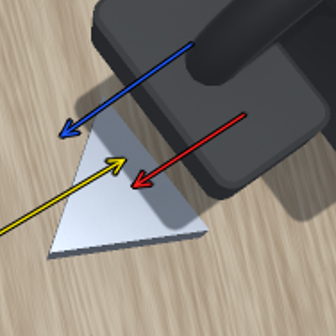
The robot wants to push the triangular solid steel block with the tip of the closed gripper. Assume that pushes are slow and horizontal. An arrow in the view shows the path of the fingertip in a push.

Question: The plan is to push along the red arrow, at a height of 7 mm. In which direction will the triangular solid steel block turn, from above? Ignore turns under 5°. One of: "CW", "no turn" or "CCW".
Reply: no turn
